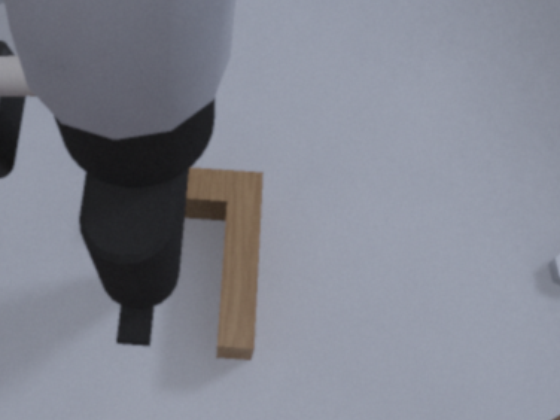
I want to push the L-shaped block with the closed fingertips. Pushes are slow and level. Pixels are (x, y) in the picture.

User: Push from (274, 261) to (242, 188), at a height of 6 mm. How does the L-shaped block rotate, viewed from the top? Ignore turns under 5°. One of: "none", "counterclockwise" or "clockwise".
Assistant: counterclockwise
